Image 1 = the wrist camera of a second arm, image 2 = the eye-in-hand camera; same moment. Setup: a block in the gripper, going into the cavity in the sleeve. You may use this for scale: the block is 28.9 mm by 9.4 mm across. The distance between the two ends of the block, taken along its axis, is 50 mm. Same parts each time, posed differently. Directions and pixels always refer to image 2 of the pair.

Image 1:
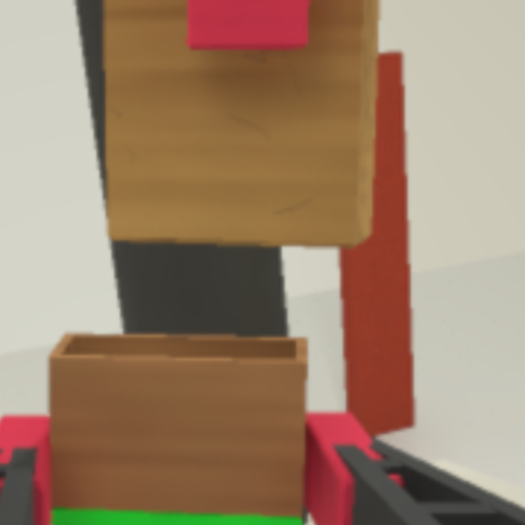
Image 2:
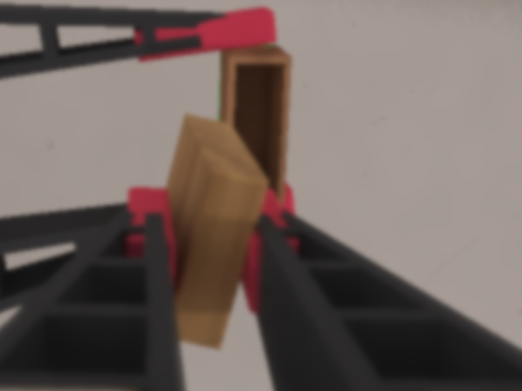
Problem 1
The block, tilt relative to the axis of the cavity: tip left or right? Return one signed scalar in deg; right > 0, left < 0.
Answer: -2

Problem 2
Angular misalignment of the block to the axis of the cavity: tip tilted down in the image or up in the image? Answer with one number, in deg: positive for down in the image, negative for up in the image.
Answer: 0

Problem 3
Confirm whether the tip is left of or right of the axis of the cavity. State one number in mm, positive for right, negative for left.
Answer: -15.6
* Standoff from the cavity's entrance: 16.7 mm

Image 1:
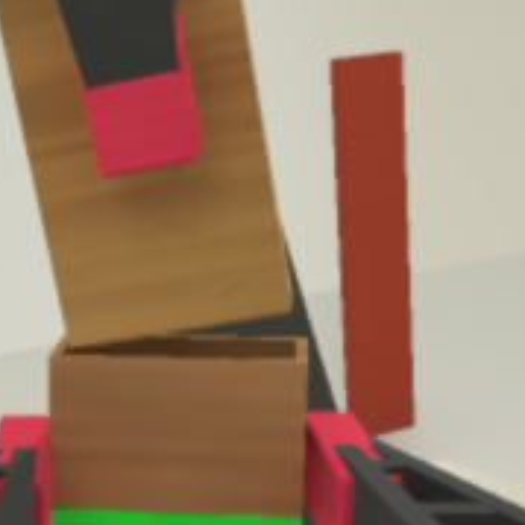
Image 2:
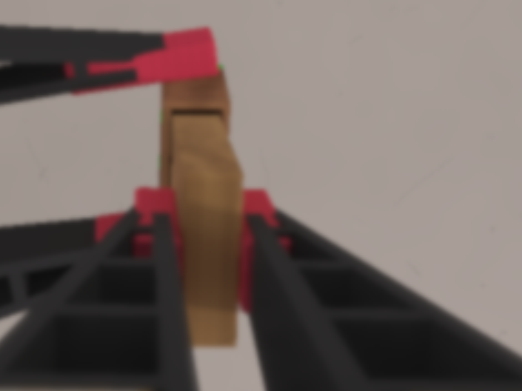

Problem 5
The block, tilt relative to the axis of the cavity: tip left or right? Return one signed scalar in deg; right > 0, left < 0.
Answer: -1

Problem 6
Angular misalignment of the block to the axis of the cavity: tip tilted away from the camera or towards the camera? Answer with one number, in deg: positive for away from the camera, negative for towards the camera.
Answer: 11

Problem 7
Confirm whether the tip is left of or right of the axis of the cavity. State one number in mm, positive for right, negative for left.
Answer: -0.3
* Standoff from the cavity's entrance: 3.1 mm

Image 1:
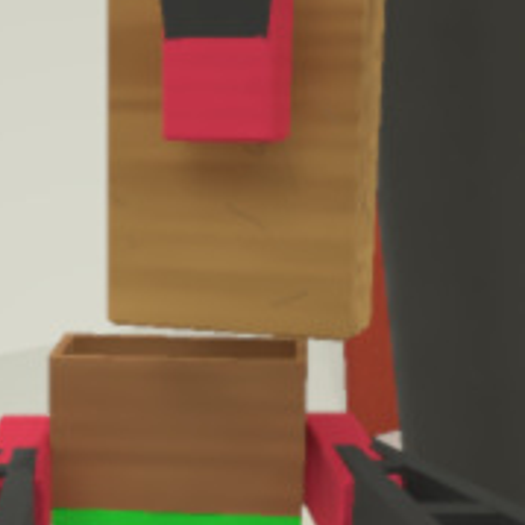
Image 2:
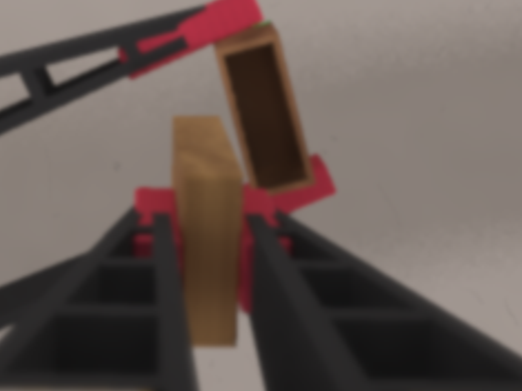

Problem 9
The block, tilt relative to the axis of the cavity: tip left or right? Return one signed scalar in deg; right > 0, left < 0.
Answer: -3

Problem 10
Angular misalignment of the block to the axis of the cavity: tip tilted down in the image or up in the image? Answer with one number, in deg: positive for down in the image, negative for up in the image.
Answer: 1

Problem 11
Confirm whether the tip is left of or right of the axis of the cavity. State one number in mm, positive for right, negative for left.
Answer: -14.7
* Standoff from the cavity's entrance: 6.9 mm

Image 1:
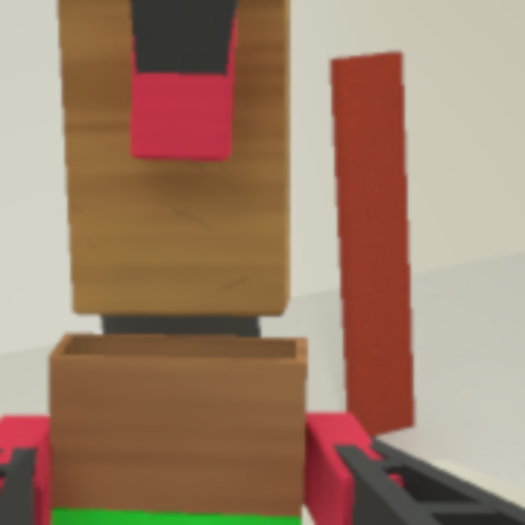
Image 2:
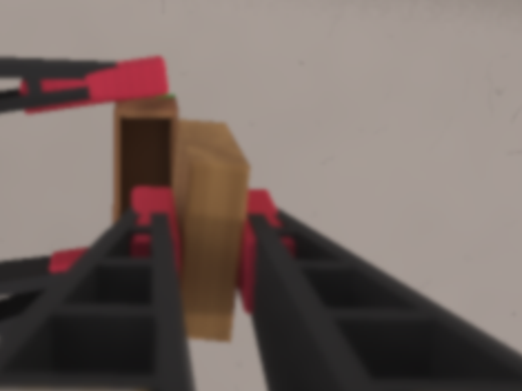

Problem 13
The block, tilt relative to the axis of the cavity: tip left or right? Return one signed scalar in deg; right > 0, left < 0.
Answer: 0

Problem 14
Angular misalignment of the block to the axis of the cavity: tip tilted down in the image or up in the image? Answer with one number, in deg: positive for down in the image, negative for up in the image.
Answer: 2

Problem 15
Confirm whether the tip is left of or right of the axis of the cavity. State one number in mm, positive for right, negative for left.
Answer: 10.3
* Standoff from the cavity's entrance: 2.9 mm

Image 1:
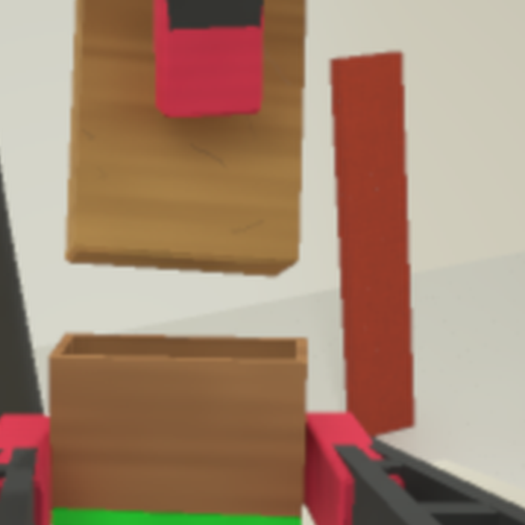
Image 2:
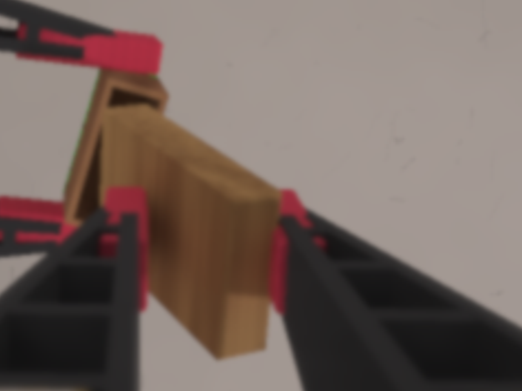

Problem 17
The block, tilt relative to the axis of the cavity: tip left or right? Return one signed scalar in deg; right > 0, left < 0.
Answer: -18

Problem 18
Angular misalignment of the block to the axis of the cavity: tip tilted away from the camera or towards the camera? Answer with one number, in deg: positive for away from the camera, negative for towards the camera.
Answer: -12

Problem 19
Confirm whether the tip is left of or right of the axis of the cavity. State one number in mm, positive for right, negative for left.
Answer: 0.1
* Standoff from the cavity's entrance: 11.0 mm

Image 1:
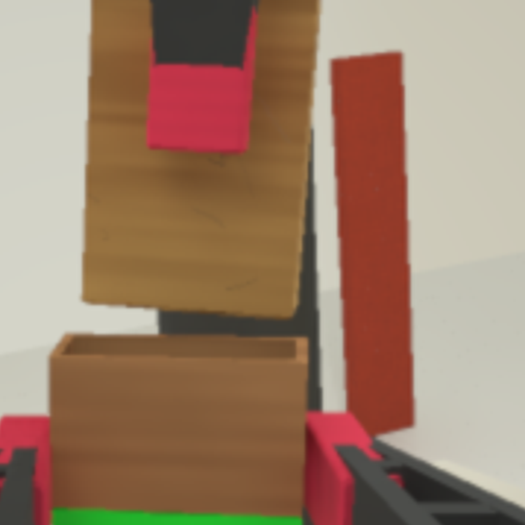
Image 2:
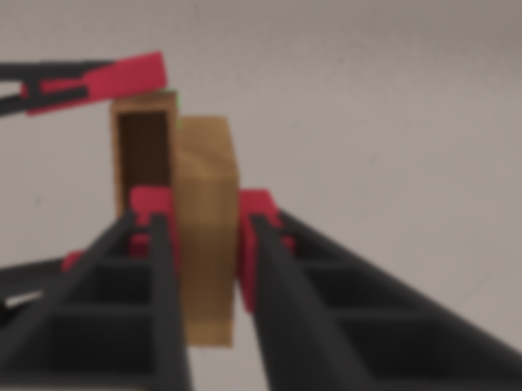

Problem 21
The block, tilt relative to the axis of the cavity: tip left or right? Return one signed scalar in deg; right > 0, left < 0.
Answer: -2

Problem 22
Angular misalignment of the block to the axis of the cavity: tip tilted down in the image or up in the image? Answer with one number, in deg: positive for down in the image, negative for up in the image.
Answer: -3

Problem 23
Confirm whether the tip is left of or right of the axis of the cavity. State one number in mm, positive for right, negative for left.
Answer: 11.7
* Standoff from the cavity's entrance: 3.0 mm
